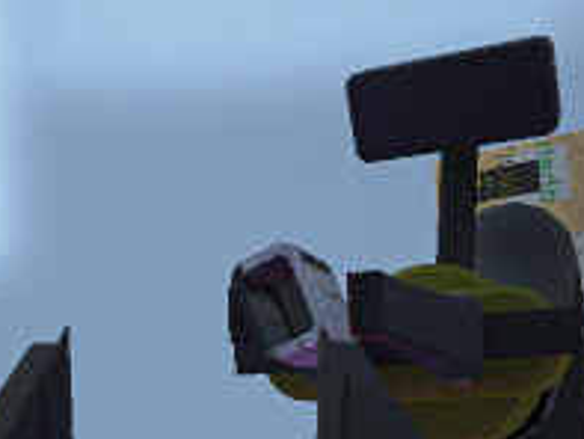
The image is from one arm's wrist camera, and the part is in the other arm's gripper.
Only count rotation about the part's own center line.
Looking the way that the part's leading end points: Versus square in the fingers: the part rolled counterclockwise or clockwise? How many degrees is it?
Clockwise, 20.9°

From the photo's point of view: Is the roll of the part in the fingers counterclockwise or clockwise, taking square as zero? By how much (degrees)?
Counterclockwise, 20.9°
